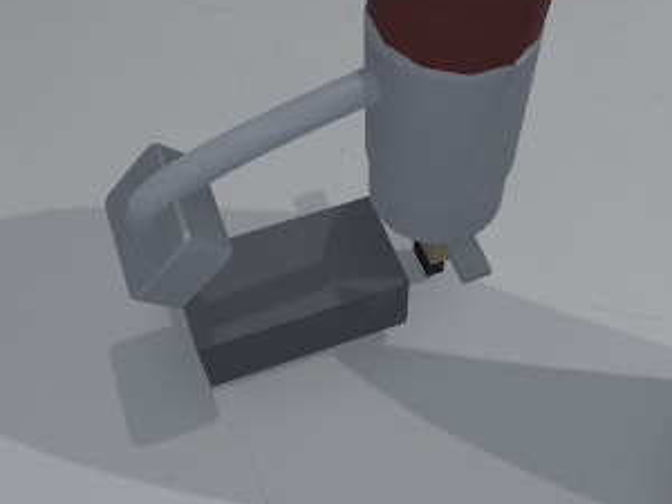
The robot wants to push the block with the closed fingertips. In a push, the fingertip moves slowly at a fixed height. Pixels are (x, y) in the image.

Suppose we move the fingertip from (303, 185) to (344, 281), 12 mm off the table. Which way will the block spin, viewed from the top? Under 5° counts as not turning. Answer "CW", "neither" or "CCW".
CW

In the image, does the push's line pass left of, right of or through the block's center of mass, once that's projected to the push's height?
Right of it

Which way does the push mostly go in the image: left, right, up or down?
down
